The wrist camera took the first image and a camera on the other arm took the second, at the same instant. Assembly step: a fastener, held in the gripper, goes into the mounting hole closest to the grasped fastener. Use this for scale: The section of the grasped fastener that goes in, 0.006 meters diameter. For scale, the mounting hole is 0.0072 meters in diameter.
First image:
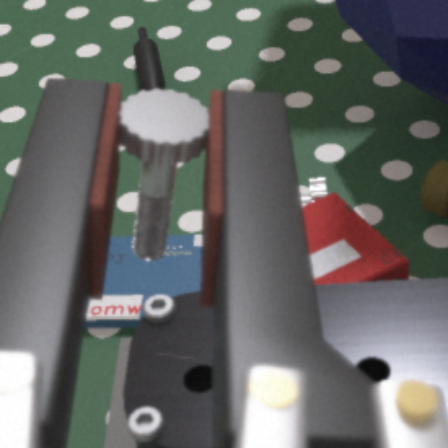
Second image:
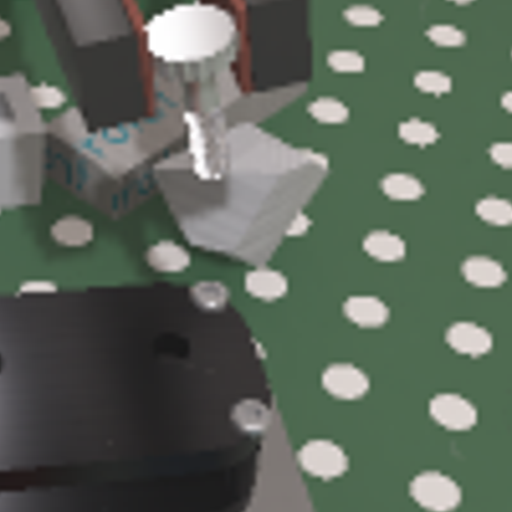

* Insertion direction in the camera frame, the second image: [-0.05, 0.77, 0.63]
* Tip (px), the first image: (149, 249)
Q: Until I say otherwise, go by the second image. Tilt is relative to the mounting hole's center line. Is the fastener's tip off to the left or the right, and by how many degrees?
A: The right, 13.1°
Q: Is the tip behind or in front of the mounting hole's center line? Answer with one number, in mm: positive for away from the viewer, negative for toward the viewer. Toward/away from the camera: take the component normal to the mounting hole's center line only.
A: 4.5
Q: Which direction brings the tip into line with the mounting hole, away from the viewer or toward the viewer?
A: Toward
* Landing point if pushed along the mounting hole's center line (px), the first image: (179, 393)
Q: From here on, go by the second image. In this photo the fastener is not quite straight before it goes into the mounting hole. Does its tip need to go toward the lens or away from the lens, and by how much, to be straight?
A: Toward the lens, 4.1°
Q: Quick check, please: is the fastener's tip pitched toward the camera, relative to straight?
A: No
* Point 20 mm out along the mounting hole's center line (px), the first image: (187, 307)
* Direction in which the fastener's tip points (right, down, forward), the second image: [0.18, 0.74, 0.65]
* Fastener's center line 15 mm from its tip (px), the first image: (157, 183)
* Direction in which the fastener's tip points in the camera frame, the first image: [-0.13, 0.79, 0.60]
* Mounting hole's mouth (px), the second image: (170, 347)
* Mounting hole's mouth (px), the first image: (200, 378)
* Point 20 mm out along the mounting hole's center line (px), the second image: (182, 264)
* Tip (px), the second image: (212, 168)
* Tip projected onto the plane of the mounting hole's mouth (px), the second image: (188, 331)
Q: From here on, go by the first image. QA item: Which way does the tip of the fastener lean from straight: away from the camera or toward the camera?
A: The tip leans 3.3° away from the camera.
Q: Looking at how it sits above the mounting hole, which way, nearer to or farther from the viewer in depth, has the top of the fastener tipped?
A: Toward the viewer
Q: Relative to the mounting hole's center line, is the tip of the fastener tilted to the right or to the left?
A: Left
